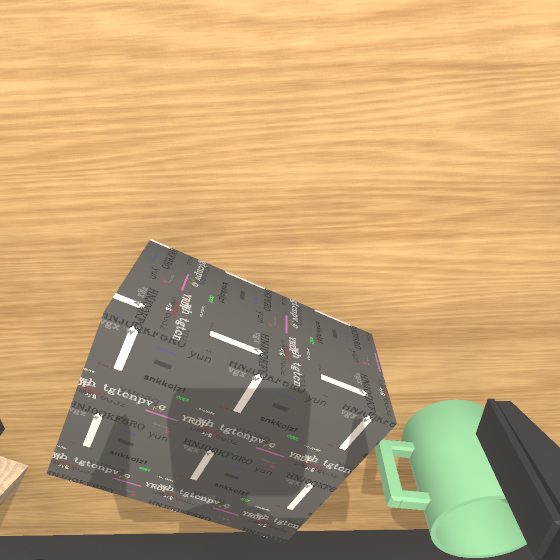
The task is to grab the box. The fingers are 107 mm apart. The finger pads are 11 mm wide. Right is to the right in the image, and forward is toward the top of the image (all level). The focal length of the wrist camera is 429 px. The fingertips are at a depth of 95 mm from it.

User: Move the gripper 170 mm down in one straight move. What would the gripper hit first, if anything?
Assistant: Nothing

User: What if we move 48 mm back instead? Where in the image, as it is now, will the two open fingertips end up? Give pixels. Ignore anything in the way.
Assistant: (55, 532) and (439, 536)

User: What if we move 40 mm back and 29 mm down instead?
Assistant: (89, 430) and (416, 433)

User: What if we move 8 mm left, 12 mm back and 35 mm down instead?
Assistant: (50, 350) and (399, 353)
